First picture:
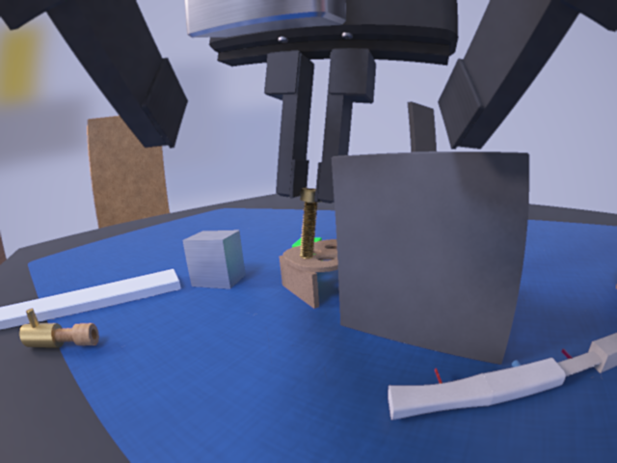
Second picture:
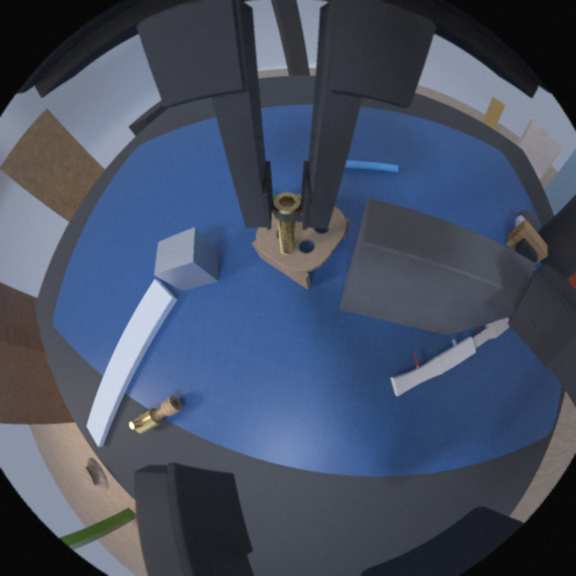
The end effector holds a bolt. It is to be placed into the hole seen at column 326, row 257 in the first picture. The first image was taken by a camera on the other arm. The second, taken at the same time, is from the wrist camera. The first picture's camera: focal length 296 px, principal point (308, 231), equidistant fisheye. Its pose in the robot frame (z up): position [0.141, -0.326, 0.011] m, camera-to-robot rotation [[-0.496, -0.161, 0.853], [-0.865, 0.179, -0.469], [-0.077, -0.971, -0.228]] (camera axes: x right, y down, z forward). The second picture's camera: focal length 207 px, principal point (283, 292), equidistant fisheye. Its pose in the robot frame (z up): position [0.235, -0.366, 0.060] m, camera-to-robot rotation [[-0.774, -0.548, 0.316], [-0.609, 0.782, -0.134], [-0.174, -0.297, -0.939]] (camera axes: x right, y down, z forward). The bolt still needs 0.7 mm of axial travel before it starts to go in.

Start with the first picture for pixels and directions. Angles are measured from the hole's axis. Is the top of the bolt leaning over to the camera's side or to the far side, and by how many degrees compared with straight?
To the camera's side, 2 degrees.

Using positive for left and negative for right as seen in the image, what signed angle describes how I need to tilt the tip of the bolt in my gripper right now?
-9°

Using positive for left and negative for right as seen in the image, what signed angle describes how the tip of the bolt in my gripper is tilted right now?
9°

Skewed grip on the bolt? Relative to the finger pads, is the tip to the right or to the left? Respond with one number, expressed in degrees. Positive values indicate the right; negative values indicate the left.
0
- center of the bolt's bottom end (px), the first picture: (306, 256)
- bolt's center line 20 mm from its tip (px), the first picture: (309, 222)
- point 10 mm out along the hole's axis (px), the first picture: (325, 240)
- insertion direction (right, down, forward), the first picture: [0.08, 0.97, 0.23]
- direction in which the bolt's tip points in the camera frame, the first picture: [-0.08, 0.96, 0.27]
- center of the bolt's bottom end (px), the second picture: (286, 249)
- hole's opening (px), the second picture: (306, 245)
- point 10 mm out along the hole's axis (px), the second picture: (305, 235)
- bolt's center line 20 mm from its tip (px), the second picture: (286, 228)
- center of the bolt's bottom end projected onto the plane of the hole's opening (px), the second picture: (287, 249)
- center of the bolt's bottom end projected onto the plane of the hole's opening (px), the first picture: (306, 257)

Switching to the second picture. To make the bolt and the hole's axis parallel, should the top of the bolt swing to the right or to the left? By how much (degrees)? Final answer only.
9° left

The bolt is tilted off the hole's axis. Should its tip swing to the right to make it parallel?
yes
